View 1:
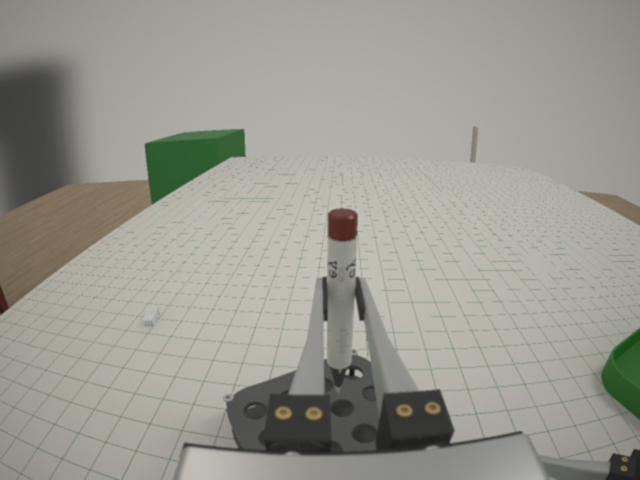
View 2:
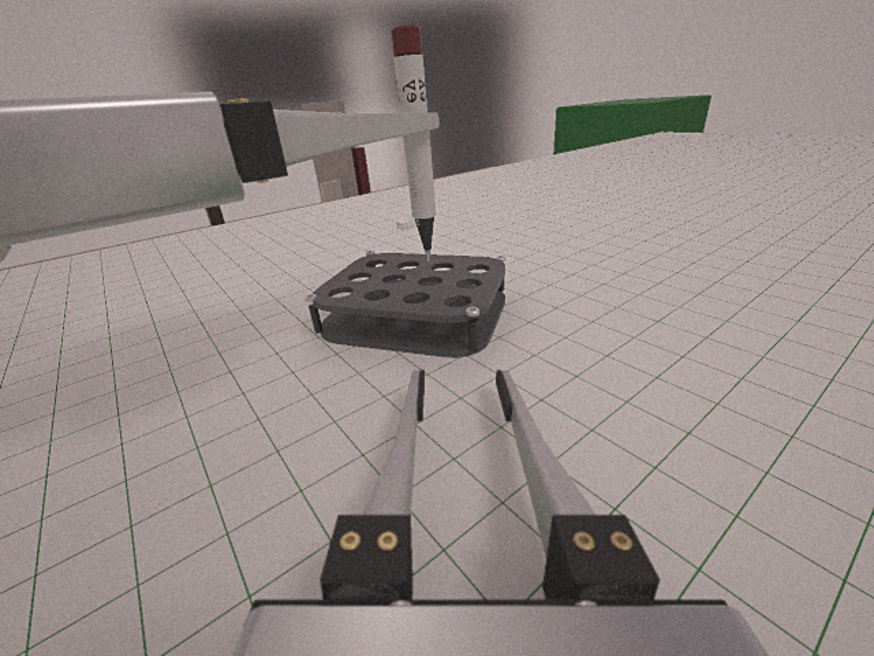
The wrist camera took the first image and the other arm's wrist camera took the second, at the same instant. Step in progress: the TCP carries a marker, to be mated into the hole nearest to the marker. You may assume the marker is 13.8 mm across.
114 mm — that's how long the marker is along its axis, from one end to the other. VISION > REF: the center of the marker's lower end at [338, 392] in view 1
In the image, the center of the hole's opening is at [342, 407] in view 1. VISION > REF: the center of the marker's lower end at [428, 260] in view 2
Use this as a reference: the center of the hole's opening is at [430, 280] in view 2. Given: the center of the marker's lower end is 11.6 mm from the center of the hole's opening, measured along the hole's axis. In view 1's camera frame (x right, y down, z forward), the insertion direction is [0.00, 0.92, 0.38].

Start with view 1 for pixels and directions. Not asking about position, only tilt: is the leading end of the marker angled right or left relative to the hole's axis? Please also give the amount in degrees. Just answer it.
0.2° right
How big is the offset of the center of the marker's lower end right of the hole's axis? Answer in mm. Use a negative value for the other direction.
-3.0
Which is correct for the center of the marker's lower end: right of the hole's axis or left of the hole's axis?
left
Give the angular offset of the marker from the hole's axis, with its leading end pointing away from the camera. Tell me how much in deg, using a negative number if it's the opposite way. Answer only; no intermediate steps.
0.8
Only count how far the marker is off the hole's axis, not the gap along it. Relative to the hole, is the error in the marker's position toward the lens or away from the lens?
Away from the lens
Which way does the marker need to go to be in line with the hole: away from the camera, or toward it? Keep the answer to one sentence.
It needs to go toward the camera.
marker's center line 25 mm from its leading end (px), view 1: [339, 363]
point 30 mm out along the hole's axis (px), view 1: [343, 373]
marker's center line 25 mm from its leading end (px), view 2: [424, 219]
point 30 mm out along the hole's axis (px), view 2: [425, 232]
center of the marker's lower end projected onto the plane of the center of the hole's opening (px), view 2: [430, 278]
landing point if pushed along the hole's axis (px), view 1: [337, 404]
